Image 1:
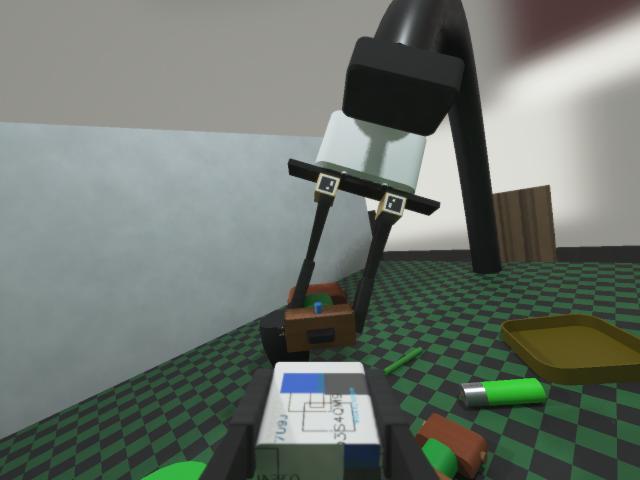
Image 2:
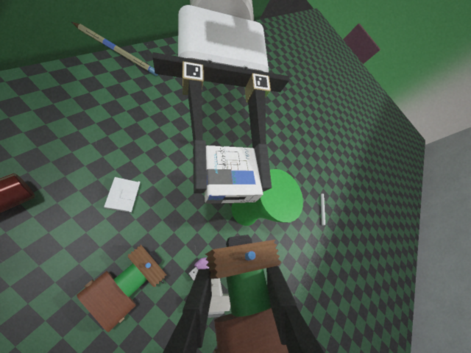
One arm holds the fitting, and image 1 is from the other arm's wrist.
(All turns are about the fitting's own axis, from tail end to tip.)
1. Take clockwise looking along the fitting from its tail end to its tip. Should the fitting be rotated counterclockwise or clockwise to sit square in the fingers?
Counterclockwise
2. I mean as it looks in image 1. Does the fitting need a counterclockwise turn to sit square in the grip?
No
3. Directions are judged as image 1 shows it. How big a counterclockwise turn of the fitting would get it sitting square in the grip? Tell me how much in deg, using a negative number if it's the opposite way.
-20
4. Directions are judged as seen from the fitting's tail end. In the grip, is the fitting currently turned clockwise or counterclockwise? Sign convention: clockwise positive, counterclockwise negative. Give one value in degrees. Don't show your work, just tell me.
+20
